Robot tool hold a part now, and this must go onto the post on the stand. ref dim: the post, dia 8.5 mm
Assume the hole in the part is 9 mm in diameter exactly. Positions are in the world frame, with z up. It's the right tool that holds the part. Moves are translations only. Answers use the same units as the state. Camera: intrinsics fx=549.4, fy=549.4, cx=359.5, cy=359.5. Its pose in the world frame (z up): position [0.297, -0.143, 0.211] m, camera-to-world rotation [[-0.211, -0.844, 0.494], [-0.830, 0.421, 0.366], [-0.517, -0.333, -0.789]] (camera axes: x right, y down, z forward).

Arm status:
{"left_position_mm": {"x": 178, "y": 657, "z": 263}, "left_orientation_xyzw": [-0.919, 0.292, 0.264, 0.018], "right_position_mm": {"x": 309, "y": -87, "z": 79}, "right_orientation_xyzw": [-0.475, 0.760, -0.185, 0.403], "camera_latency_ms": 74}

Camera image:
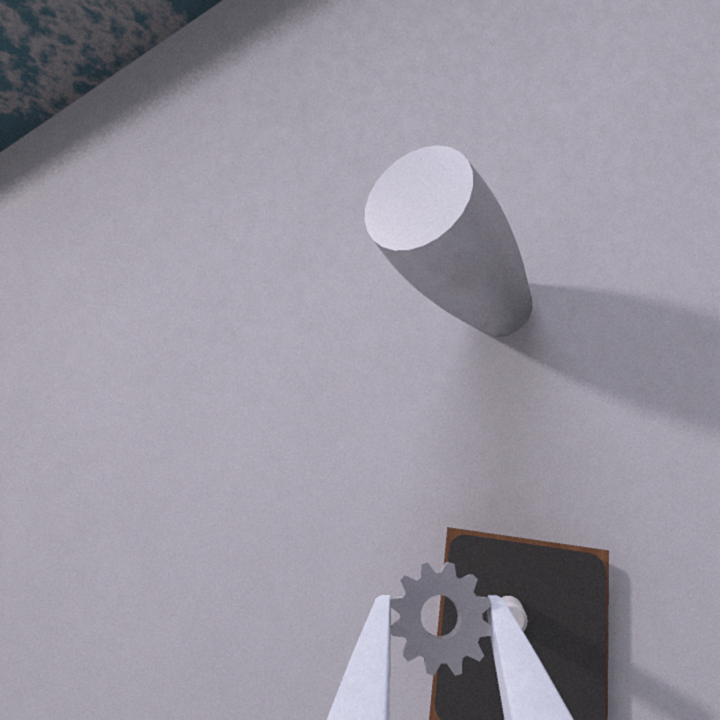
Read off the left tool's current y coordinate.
657 mm
